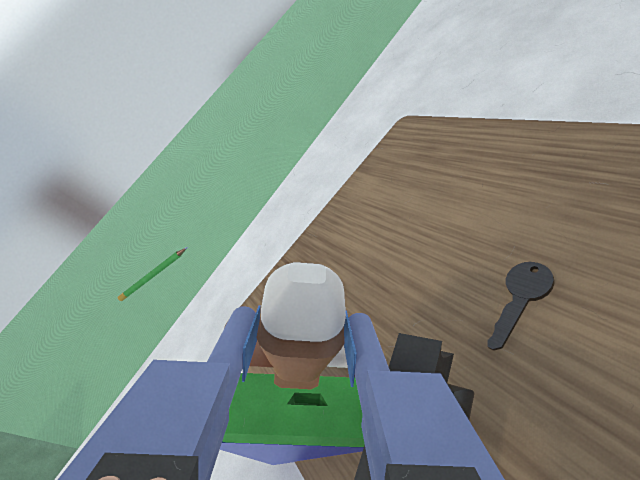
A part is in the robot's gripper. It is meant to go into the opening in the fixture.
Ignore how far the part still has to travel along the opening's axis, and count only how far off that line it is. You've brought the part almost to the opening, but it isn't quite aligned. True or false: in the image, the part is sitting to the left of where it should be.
True
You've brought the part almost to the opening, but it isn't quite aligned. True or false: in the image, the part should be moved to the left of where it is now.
False
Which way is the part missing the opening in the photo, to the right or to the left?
It's missing it to the left.
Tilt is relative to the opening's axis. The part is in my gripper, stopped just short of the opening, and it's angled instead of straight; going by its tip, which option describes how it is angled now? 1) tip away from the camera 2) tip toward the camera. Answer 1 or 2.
2
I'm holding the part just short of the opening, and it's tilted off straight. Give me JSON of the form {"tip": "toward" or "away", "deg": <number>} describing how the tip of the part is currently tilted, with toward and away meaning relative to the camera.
{"tip": "toward", "deg": 8}
